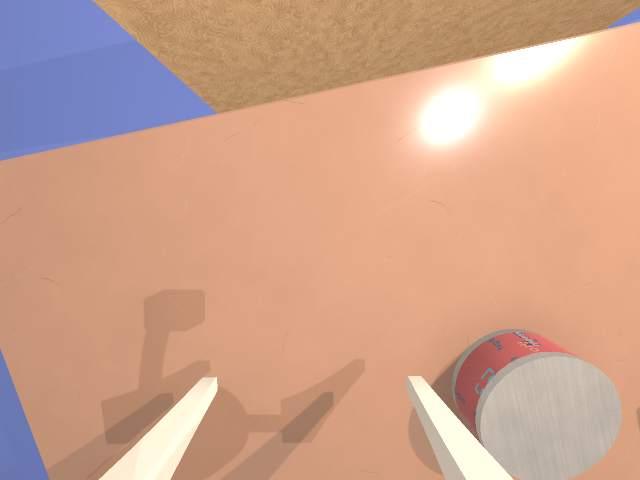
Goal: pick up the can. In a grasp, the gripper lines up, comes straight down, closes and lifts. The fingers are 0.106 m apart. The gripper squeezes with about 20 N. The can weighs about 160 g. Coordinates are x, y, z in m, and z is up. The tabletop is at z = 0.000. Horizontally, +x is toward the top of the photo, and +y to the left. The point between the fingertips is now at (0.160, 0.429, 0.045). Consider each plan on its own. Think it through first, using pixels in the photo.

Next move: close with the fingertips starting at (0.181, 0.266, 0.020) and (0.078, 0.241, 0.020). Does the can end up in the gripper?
Open fingertips: (568, 327) and (587, 470)
Their height above the table: 0.020 m
Way in: clear.
The fingers overlap it by 0.015 m from their tips.
They meet a corner or a slope.
That's too steep for friction to hold.
Answer: No.

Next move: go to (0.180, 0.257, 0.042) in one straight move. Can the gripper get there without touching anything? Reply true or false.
Path of the gripper's tip: (311, 382) to (620, 347)
Height above the table: 0.045 m to 0.042 m
Nothing is in the way.
Answer: true

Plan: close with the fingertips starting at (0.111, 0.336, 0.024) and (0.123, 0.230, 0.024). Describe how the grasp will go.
Open fingertips: (454, 430) and (618, 414)
Their height above the table: 0.024 m
Way in: clear.
The fingers overlap it by 0.011 m from their tips.
Width at the pads: 0.083 m
Once gripped, the pads press on it about 5° from head-on.
Weight: about 160 g
Center of mass: (527, 400), 0.010 m horizontally from the middle of where it's gripped
The pads can hold that.
Answer: It's held firmly, and lifts cleanly.
